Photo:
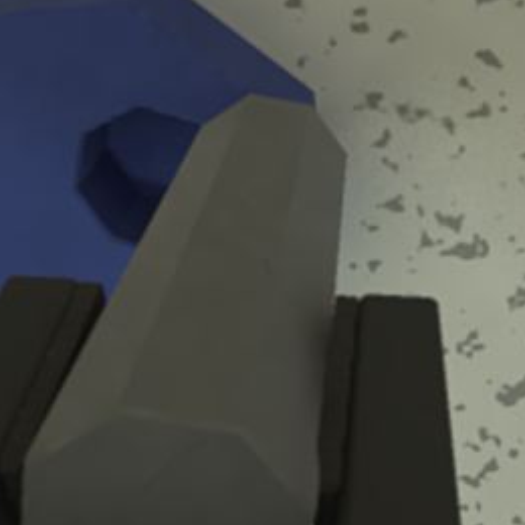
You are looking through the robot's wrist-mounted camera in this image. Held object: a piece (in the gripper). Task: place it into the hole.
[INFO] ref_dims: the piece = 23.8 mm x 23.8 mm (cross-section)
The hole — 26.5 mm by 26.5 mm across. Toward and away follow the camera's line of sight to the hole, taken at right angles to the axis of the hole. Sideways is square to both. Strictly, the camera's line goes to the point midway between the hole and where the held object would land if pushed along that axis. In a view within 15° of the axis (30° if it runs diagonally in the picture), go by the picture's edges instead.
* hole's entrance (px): [155, 184]
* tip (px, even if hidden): [270, 167]
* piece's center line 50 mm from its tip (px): [223, 328]
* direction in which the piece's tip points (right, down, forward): [0.02, -0.44, 0.90]
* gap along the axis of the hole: 4.4 mm
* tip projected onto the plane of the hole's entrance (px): [274, 155]
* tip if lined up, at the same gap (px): [148, 196]
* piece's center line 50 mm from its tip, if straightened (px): [211, 354]

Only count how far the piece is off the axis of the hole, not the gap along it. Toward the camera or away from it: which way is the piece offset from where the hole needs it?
Toward

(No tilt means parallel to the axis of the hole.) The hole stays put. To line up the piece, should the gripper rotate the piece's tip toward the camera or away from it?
Rotate the tip 5° toward the camera.

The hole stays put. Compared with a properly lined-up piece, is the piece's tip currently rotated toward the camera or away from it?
The tip is rotated 5° away from the camera.

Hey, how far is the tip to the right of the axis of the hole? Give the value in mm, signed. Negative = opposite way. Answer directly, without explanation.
16.4
